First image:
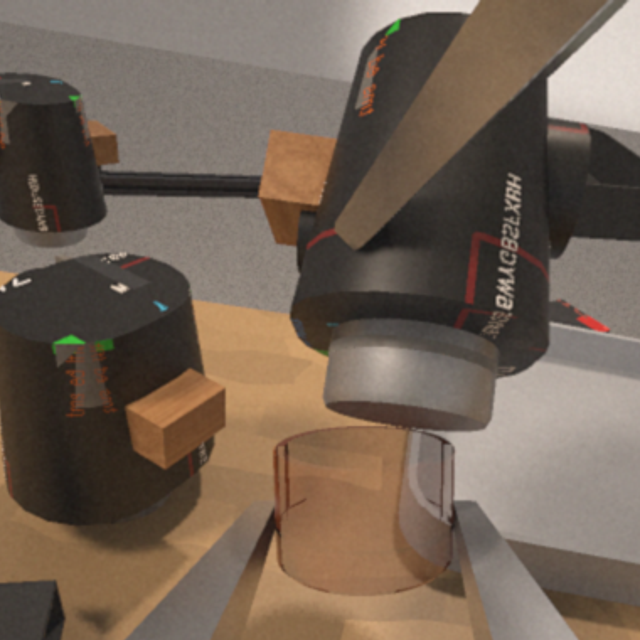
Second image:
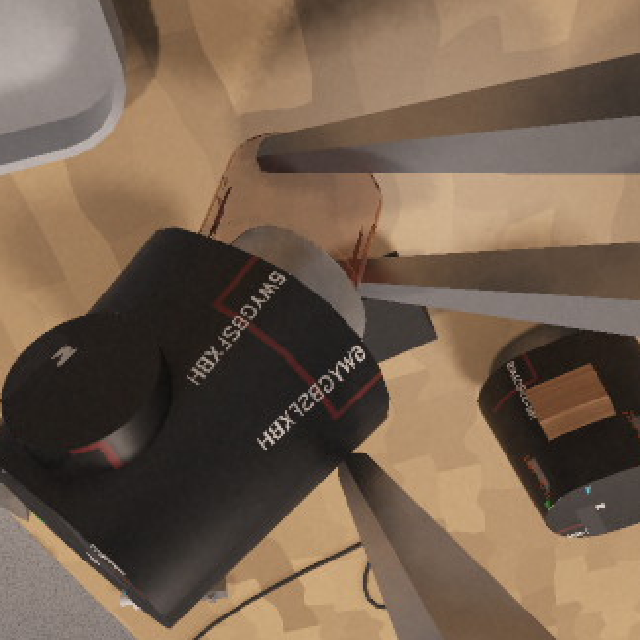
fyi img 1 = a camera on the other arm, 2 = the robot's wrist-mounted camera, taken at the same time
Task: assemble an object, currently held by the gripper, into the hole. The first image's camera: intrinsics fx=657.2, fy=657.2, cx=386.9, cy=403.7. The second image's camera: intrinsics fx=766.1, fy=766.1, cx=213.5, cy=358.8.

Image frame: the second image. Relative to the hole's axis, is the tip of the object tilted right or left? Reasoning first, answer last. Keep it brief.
Tip at (302, 285)
50 mm back along its center line: (128, 473)
If it were straight, that would be at (223, 526)
The difference has a component of 107.1 px left
At about 5.85 px/mm, that's 107.1 / 5.85 = 18.3 mm
Its rear end leans asin(18.3 / 50) = 21° that way, so its tip points right
So: right
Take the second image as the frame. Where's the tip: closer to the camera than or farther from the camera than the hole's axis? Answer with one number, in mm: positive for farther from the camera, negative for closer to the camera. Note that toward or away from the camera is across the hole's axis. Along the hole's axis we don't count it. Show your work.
The second image: tip at (302, 285), hole at (273, 272)
The first image: tip at (405, 417), hole at (364, 445)
Let g be the gap along the axis, d the offset away from the second image's camera, and s the offset to the right in the second image
s ≈ 6.3 mm
In the second image it looks 0.5 mm out along the axis: 0.85 g + 0.53 d - 0.01 s = 0.5
In the first image it looks 7.5 mm across the axis (right is positive): -0.89 d - 0.45 s = 7.5
Solving: g = 7.9 mm, d = -11.6 mm
So: -11.6
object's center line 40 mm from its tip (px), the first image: (432, 213)
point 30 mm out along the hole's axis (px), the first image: (363, 294)
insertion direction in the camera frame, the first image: [0.00, 0.98, 0.19]
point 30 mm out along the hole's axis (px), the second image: (231, 394)
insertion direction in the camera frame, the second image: [0.31, -0.85, 0.42]
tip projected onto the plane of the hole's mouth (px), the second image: (312, 252)
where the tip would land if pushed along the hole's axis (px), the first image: (405, 460)
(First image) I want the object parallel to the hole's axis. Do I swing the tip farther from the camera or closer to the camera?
farther
